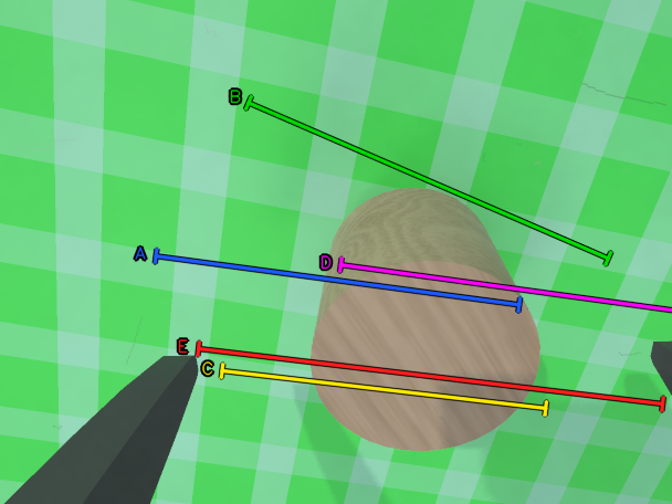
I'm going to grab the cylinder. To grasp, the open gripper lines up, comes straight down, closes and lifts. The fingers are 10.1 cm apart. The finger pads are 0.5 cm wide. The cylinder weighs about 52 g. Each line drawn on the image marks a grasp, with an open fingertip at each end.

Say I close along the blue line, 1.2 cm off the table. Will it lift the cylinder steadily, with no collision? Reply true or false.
true
